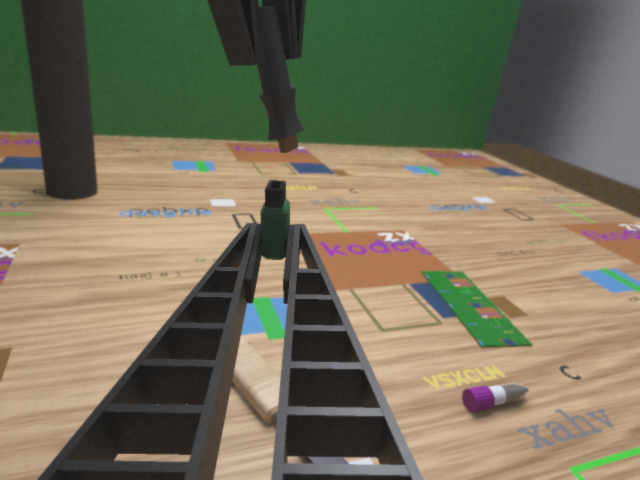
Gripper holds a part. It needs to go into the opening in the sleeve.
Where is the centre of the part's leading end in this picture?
[289, 150]

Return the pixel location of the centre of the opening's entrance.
[275, 184]

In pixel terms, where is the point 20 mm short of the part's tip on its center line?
[276, 87]

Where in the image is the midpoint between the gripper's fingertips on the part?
[266, 61]

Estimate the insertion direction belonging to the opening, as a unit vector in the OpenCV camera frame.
[-0.03, 0.91, 0.42]

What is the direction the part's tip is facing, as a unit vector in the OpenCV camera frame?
[0.18, 0.90, 0.39]

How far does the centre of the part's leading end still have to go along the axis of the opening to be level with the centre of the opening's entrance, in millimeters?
12 mm

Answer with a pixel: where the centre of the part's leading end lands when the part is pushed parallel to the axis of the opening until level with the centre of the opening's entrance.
[289, 183]

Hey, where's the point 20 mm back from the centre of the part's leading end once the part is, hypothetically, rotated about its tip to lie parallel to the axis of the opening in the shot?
[290, 86]

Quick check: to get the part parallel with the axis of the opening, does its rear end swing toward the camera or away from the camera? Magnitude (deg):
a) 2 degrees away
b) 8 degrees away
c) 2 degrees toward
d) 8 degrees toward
c

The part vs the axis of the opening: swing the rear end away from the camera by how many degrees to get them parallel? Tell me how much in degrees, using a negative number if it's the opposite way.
-2

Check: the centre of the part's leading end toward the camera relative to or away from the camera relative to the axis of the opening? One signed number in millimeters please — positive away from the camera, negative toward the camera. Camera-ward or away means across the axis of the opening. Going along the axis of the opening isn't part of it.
1

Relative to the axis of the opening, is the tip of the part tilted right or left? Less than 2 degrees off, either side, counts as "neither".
Right

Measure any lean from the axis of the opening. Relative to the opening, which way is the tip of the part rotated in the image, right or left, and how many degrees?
Right, 12 degrees

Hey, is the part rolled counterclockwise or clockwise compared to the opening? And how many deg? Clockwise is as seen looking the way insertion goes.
32 degrees clockwise

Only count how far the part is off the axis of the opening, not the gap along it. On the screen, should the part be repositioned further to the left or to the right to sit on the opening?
It should be repositioned further to the left.

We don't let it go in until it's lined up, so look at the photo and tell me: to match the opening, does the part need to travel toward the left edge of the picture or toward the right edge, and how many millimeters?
Toward the left edge, 5 mm

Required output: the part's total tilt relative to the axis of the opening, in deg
12
